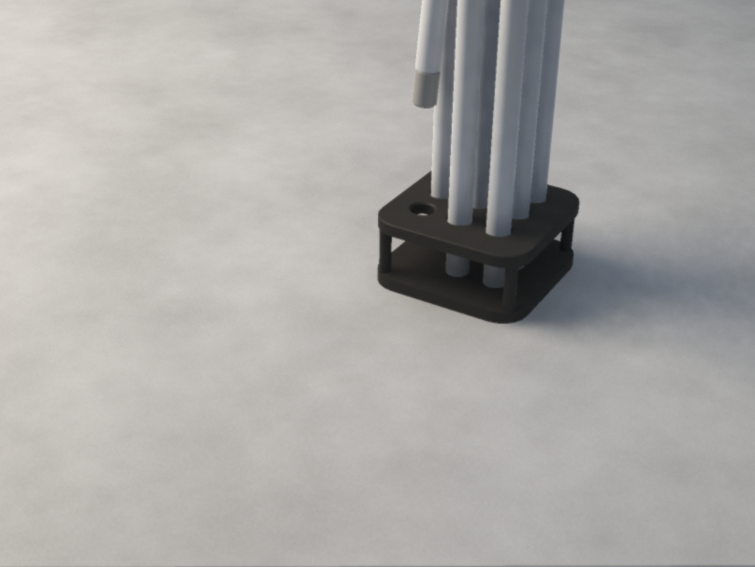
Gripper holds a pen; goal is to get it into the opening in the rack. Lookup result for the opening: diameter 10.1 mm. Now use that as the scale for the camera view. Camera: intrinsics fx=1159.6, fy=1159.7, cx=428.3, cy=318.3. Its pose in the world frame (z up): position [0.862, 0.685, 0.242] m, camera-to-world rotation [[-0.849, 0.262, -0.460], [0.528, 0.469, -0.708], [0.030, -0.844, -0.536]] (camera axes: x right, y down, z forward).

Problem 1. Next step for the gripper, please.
Swing the pen's tail end 4.5° to the left and 2.9° toward the viewer, pivoting on its bottom. Shift the pen 0.8 mm to the right and 0.8 mm toward the viewer. Then push it straight in.

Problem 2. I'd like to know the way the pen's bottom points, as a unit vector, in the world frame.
[0.09, 0.00, -1.00]

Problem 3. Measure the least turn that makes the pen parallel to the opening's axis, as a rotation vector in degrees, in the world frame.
[0, 5, 0]

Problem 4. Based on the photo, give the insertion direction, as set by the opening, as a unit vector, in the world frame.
[0.00, 0.00, -1.00]
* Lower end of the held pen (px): (423, 104)
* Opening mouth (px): (422, 208)
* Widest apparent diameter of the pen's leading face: 20 px
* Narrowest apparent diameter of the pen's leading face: 7 px
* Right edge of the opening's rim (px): (435, 208)
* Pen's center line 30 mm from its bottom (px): (432, 27)

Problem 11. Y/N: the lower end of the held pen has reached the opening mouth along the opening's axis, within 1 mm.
No
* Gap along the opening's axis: 43.6 mm
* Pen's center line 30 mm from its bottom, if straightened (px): (426, 27)
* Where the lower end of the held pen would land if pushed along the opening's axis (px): (420, 207)
